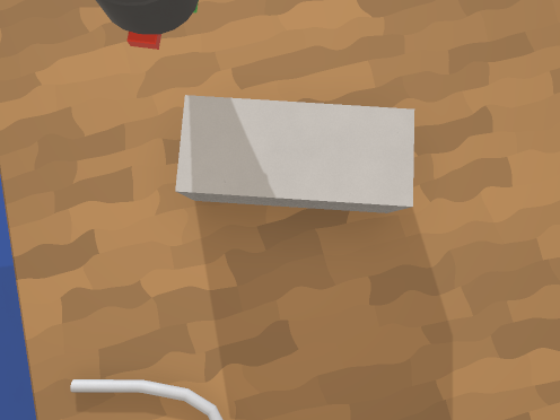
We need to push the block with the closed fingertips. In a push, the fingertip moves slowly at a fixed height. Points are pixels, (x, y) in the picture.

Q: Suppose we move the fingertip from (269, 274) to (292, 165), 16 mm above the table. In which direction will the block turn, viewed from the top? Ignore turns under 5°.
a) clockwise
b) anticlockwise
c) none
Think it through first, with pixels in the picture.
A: In the picture, it goes mostly up.
The center of mass is at (294, 159).
The push's line passes through the center of mass.
Pushing up, through the center of mass, slides it with almost no turn.
Answer: c
